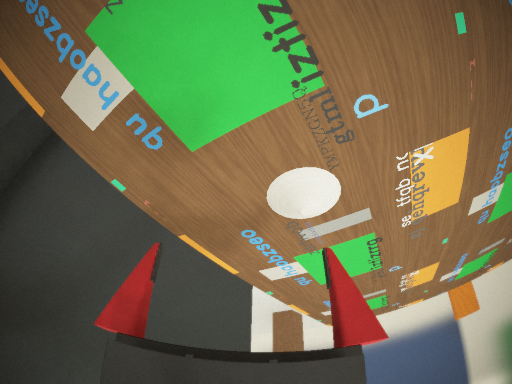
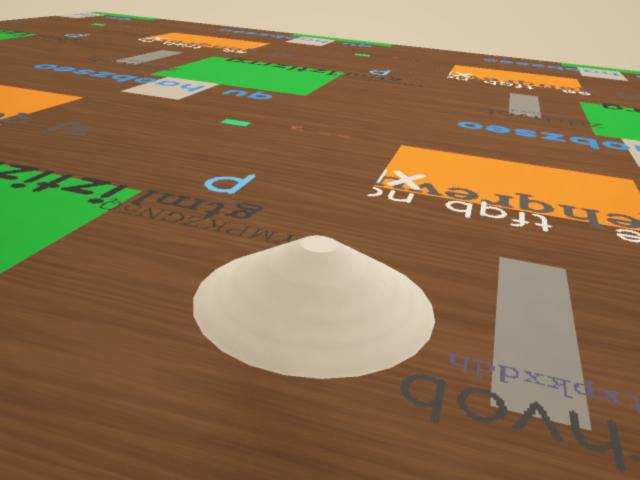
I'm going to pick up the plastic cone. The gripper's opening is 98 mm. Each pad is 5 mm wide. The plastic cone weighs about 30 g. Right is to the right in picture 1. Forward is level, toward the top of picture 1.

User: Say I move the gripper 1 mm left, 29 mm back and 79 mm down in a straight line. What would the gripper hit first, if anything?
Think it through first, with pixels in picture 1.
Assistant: Path of the gripper's tip: (240, 249) to (246, 187)
Height above the table: 85 mm to 5 mm
After 77 mm, a finger hits the plastic cone at (305, 193).
Answer: The plastic cone
